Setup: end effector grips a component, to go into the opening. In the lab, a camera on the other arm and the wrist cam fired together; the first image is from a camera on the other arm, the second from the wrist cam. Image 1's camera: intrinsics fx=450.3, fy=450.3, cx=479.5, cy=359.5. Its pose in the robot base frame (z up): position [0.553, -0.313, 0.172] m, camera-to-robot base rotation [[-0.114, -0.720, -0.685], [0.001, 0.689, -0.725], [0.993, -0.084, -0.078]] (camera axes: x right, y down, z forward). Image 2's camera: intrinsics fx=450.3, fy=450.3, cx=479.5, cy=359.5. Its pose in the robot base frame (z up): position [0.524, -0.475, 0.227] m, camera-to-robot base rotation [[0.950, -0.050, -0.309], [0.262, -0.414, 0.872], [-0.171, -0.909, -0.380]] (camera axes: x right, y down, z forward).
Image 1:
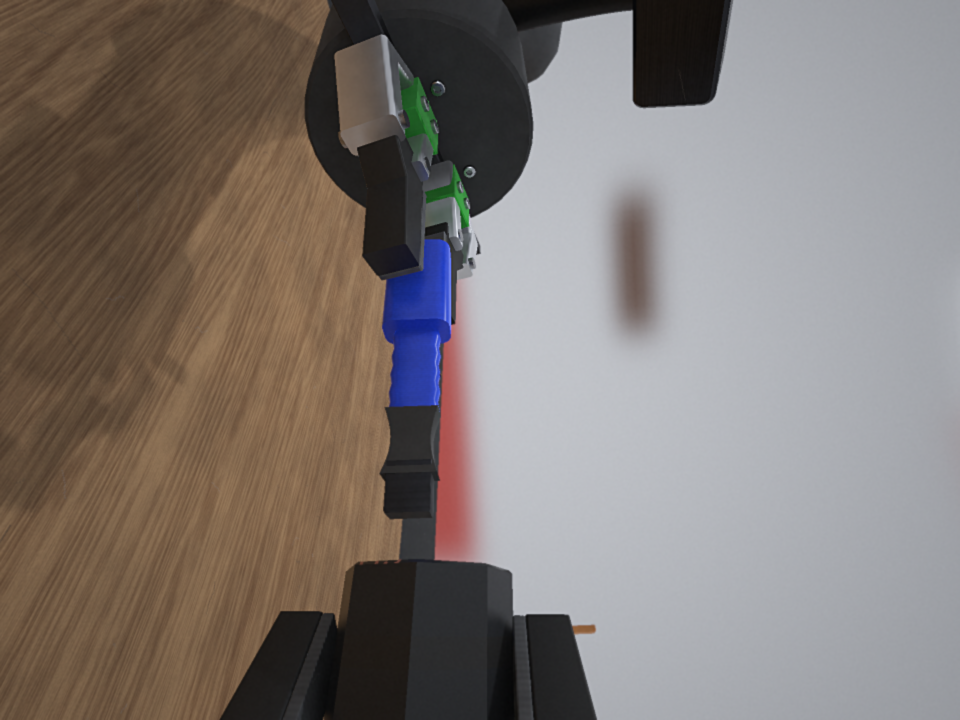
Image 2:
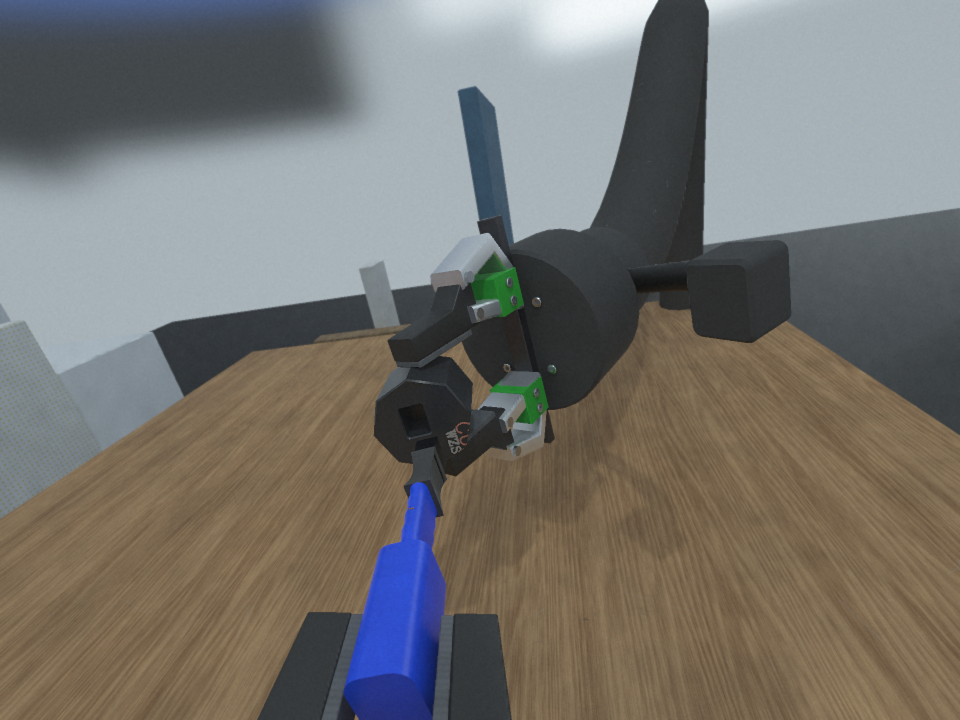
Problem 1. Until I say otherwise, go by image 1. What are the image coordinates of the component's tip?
(408, 515)
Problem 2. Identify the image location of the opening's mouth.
(438, 570)
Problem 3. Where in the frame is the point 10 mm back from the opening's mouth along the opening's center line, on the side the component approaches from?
(441, 523)
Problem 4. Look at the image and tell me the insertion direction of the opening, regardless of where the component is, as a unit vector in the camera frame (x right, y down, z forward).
[-0.01, 0.86, -0.51]
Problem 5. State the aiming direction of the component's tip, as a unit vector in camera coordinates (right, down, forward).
[0.03, 0.86, -0.51]
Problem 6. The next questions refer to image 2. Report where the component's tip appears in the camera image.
(431, 450)
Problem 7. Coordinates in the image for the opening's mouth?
(414, 421)
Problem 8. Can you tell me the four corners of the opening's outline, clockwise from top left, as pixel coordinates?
(397, 410), (421, 404), (431, 433), (408, 438)
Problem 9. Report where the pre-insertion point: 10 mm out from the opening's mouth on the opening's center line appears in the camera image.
(410, 436)
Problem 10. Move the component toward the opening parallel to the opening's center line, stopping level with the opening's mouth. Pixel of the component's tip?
(434, 434)
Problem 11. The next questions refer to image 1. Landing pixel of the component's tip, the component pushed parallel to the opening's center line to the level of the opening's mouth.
(404, 567)
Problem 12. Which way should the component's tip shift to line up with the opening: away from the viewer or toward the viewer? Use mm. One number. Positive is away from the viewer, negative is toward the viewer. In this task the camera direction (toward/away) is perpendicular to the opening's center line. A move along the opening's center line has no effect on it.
4.4
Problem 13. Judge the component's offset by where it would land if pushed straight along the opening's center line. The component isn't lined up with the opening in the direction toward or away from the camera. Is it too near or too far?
Too near
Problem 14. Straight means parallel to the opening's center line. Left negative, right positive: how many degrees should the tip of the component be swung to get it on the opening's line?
-3°
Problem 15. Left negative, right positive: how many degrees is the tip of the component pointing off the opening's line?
3°
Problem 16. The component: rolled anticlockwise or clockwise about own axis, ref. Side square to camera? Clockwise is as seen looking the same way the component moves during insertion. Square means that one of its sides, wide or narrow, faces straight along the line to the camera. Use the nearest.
clockwise
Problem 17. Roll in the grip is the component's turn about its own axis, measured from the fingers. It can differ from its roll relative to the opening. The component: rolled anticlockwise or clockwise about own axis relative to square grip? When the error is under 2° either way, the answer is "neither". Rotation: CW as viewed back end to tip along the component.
anticlockwise
